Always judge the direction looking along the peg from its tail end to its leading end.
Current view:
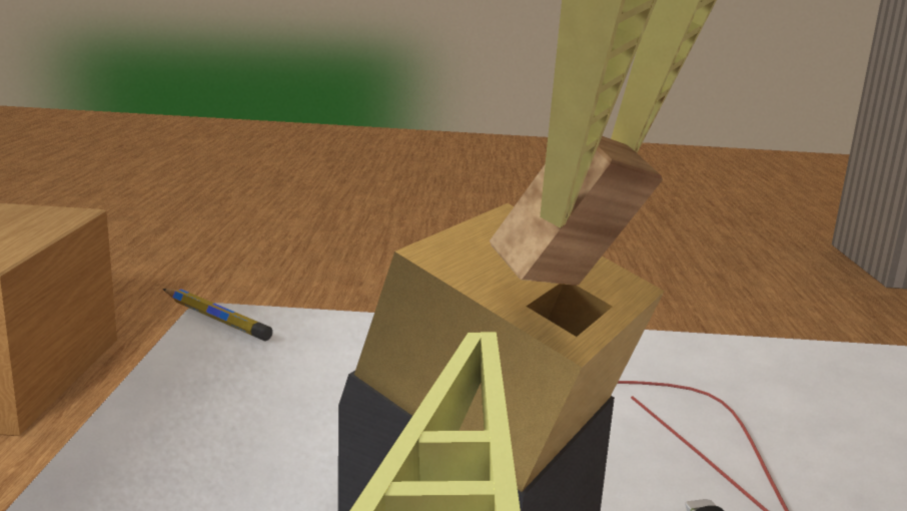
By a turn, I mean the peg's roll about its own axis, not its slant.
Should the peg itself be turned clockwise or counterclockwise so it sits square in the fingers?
Counterclockwise
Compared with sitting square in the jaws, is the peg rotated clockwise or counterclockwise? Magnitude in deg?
22.3 degrees clockwise
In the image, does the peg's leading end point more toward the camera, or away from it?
Away
